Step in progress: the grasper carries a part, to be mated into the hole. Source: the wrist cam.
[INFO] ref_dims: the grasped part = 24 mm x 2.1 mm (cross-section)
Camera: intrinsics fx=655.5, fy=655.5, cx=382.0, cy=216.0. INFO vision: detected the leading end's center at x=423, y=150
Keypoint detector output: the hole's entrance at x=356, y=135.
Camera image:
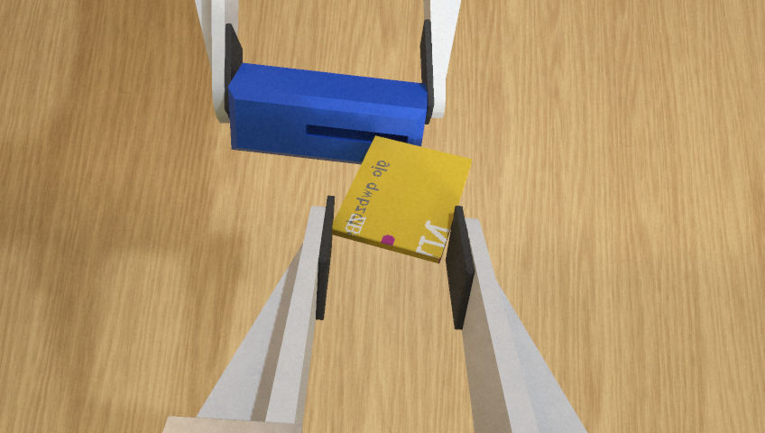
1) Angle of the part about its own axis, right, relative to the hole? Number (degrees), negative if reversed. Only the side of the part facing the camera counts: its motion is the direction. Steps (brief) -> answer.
Across its leading end, its midline runs from x=375, y=138 to x=471, y=161
Matched to the hole, that would run from x=375, y=138 to x=471, y=161
So it's rolled about 0°
=> 0

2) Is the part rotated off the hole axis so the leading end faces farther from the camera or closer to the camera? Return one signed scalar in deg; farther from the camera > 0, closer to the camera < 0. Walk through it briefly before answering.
If it were straight, the part would be seen about 30° from end-on
It's seen about 42° from end-on
Its back end leans 42 - 30 = 12° farther from the camera, so its leading end points closer to the camera
=> -12

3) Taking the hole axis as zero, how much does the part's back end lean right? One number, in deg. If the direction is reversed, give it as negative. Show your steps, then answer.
Leading end at x=423, y=150
30 mm back along its center line: x=387, y=239
If it were straight, that would be at x=419, y=224
The difference has a component of 29.9 px left
At about 4.83 px/mm, that's 29.9 / 4.83 = 6.2 mm
Its back end leans asin(6.2 / 30) = 12° that way, so its leading end points right
=> -12

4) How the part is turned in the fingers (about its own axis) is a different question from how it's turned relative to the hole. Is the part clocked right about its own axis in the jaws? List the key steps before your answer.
Across its leading end, its midline runs from x=375, y=138 to x=471, y=161
Square in the fingers, that would run from x=375, y=137 to x=471, y=163
So it's rolled about 2° left
=> no

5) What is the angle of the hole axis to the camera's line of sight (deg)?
30°

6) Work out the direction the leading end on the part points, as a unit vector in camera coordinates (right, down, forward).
[0.29, -0.69, 0.66]

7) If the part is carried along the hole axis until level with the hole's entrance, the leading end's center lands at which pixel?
x=423, y=143
